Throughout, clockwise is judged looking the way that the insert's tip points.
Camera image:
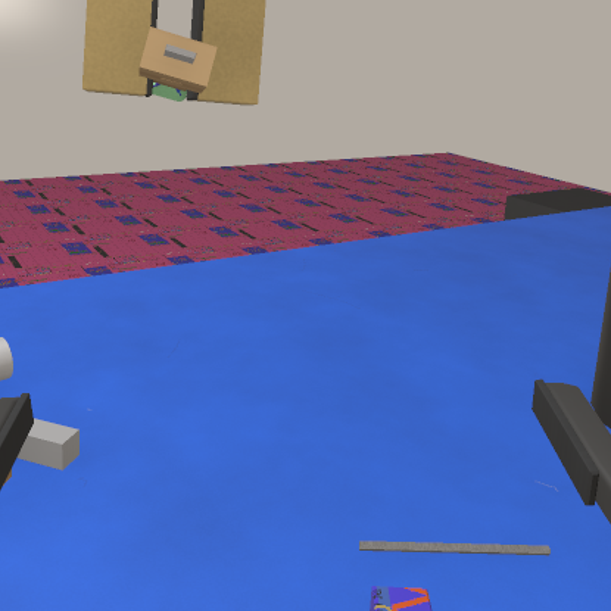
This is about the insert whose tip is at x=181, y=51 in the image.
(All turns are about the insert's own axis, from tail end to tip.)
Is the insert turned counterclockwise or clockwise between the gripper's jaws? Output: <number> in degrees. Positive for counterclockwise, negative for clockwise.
11

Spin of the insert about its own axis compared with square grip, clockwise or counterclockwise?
counterclockwise
